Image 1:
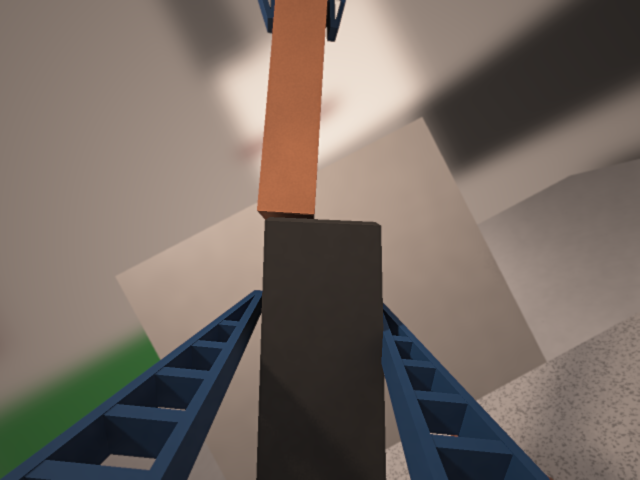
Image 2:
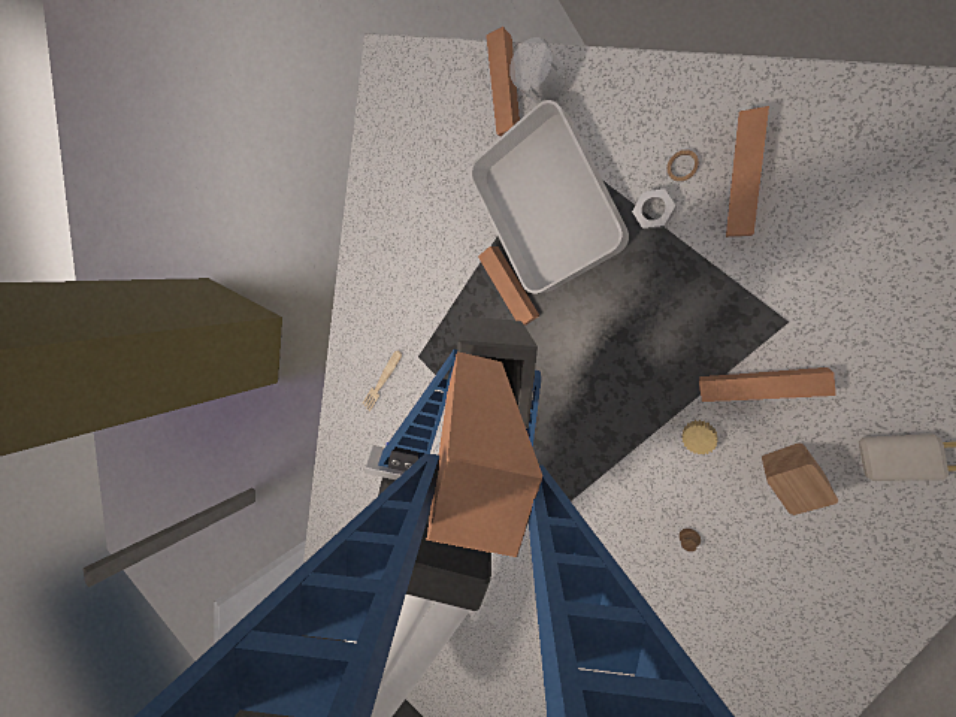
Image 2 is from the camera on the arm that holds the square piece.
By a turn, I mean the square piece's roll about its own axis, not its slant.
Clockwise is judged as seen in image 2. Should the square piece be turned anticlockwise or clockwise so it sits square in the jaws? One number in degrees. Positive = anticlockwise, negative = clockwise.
9
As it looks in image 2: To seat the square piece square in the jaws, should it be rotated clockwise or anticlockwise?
anticlockwise
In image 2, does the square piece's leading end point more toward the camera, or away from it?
away
